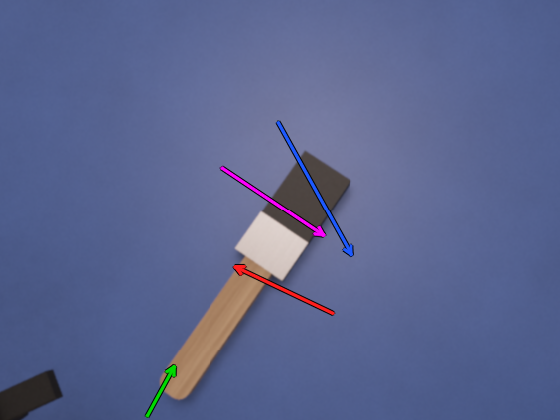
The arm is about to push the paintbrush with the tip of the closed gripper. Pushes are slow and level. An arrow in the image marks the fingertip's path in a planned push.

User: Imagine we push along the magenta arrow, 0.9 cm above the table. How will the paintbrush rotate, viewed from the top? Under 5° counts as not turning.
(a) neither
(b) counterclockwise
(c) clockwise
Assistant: c
